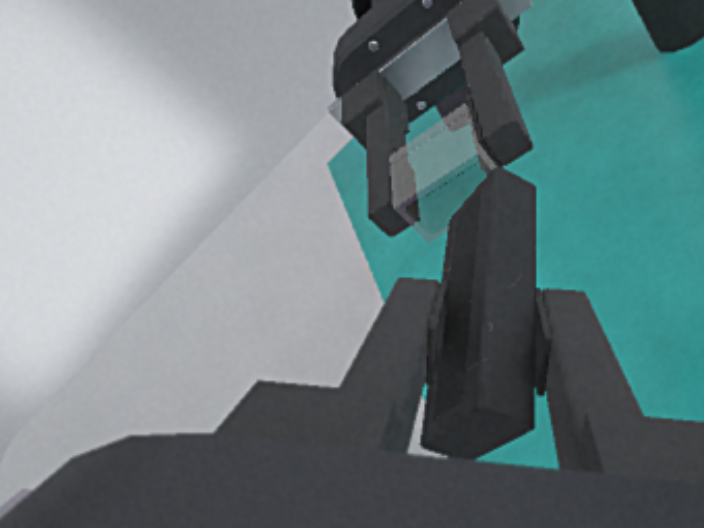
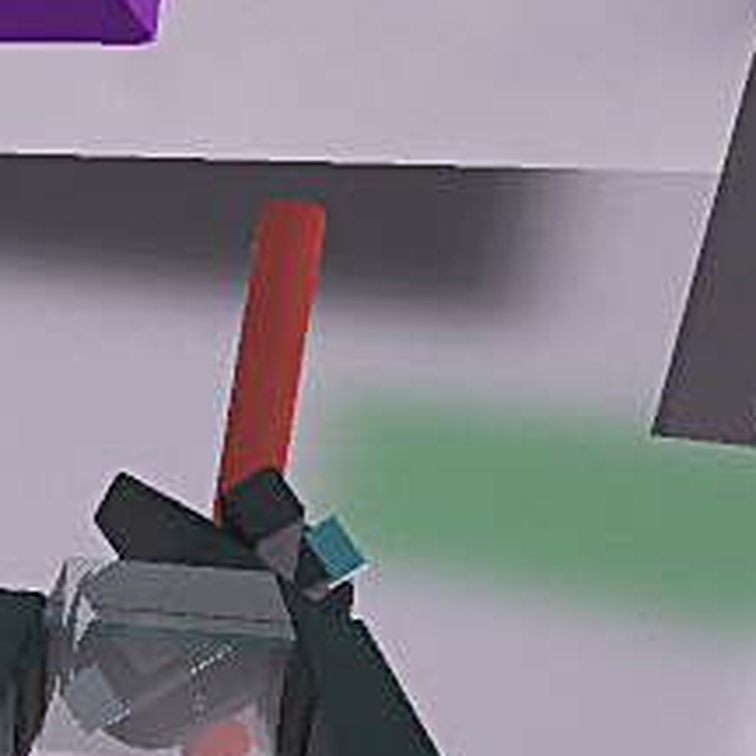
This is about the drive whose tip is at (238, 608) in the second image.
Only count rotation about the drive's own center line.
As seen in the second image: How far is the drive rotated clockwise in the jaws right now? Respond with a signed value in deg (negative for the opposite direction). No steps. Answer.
-30
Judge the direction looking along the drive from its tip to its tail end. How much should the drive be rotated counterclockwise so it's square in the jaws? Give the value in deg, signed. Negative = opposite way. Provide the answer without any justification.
-30
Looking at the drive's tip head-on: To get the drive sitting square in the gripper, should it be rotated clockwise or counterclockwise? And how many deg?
clockwise, 30°
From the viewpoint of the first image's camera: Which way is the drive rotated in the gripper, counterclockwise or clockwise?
clockwise
